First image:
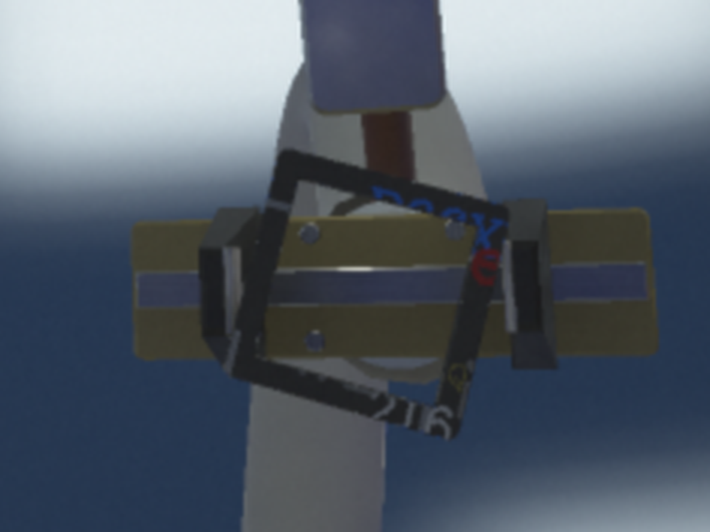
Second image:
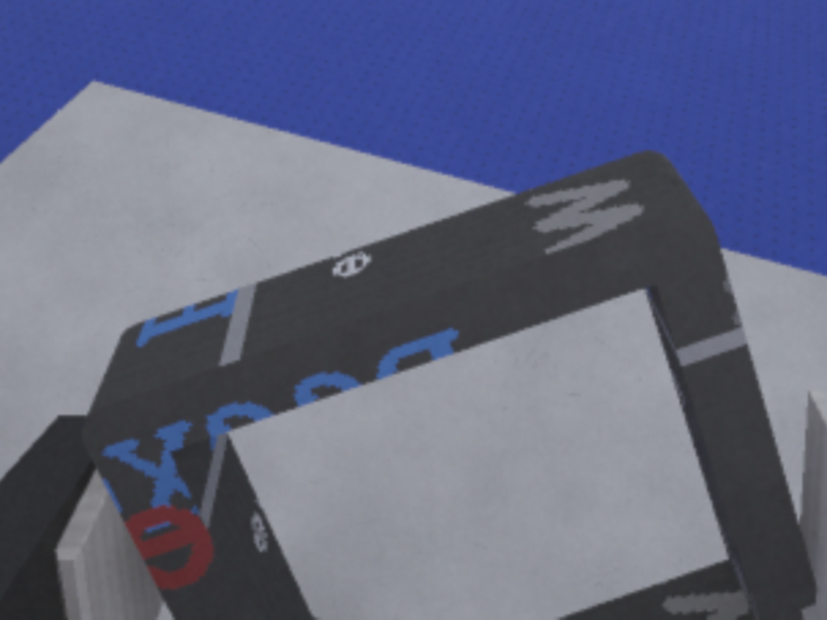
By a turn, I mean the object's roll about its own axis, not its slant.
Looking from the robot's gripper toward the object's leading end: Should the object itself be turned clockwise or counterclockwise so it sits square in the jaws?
clockwise

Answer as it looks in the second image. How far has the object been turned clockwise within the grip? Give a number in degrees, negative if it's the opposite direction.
-17

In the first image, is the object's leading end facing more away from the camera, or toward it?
toward

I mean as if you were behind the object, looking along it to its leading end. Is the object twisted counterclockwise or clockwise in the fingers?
counterclockwise

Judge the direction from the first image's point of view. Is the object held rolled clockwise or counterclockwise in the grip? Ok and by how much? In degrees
17° clockwise
